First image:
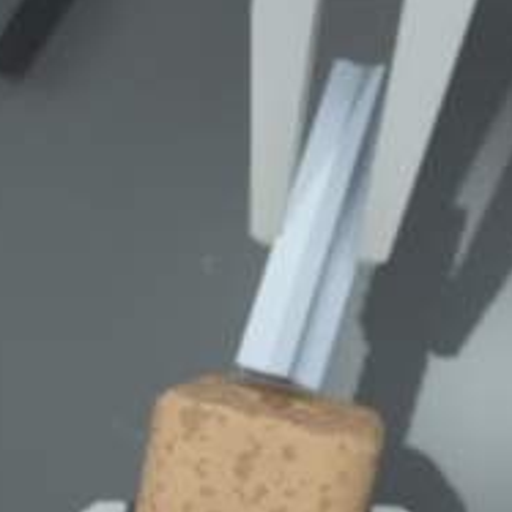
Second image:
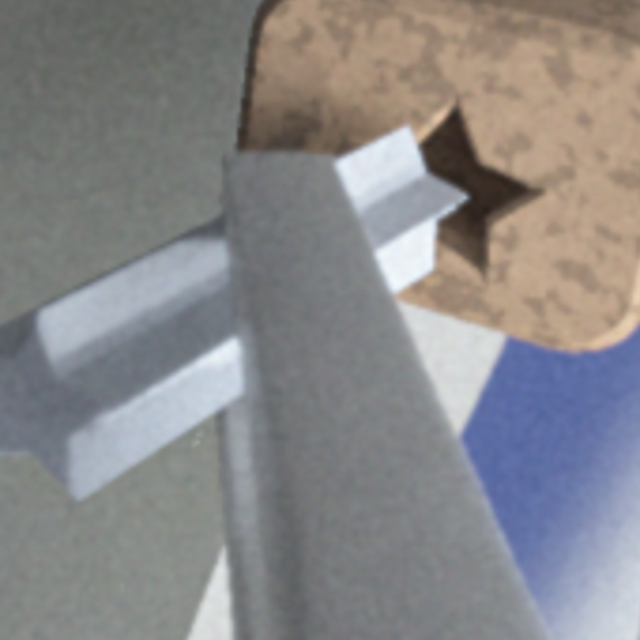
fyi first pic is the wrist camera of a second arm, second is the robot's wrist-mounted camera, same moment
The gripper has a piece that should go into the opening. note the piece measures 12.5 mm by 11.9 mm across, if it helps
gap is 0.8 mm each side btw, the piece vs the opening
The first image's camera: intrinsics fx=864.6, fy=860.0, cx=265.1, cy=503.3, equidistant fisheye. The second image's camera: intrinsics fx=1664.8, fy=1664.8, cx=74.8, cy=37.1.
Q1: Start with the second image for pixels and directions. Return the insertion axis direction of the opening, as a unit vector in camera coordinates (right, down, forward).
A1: [0.45, -0.31, 0.84]

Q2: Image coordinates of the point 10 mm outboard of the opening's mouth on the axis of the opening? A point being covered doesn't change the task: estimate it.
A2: (405, 240)

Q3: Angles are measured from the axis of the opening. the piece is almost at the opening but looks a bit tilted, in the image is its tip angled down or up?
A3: its tip is angled down.

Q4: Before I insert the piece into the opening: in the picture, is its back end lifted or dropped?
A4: Lifted

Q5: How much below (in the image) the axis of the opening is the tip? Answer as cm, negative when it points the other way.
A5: 0.0

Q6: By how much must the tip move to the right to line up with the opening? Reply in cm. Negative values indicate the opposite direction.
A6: 0.2

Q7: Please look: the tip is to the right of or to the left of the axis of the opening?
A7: left

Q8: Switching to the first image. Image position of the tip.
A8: (273, 378)

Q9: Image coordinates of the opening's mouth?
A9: (265, 397)

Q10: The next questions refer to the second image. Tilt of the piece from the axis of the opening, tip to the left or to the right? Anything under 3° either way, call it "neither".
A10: right

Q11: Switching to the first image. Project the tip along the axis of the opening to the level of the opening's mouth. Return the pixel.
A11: (269, 396)

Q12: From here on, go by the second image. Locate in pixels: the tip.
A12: (401, 196)

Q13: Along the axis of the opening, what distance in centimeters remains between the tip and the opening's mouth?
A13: 0.3 cm

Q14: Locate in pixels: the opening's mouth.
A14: (438, 193)

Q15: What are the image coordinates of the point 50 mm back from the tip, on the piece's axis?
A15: (32, 406)

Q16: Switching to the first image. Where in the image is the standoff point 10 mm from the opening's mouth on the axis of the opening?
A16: (280, 329)

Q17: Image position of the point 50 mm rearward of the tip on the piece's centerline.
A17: (369, 77)

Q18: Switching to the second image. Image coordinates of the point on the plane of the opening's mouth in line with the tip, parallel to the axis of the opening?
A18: (410, 184)

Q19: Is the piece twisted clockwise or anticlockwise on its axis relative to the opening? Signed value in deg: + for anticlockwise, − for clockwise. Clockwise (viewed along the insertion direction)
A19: 3.7
